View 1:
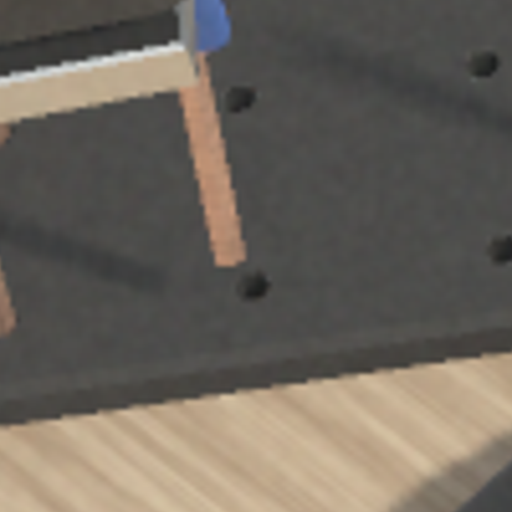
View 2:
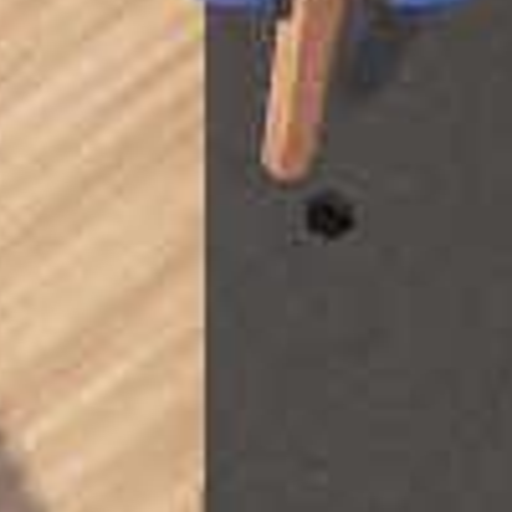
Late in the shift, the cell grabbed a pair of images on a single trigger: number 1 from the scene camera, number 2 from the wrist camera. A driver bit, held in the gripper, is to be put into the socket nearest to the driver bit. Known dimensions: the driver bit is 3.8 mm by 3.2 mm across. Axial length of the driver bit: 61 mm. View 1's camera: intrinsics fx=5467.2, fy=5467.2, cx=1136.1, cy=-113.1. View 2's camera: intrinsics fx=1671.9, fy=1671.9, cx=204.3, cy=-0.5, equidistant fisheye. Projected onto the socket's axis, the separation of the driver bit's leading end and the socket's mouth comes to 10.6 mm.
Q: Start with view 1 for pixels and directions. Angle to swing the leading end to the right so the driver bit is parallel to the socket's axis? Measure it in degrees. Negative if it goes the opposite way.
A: 1
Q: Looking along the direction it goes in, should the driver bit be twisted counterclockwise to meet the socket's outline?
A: Yes.
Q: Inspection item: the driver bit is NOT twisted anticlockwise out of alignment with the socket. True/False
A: True
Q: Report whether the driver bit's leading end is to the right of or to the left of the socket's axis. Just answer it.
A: left
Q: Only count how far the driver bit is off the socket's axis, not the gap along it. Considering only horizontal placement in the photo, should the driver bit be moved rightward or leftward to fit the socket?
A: It should be moved rightward.
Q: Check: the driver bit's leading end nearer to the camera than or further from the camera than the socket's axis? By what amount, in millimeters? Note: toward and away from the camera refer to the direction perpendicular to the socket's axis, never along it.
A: 3.7 mm nearer
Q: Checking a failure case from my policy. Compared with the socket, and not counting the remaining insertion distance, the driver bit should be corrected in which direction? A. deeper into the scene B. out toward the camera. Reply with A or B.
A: A
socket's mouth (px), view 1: (251, 285)
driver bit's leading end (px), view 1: (229, 255)
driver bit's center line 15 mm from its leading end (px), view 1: (211, 170)
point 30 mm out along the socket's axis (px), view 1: (210, 116)
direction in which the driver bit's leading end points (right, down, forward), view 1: [0.00, 0.67, 0.74]
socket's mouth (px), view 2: (331, 212)
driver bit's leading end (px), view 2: (287, 158)
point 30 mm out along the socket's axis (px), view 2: (365, 77)
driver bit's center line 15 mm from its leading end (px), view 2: (298, 91)
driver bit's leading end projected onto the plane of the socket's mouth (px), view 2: (281, 200)
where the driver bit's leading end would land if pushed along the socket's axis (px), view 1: (243, 313)
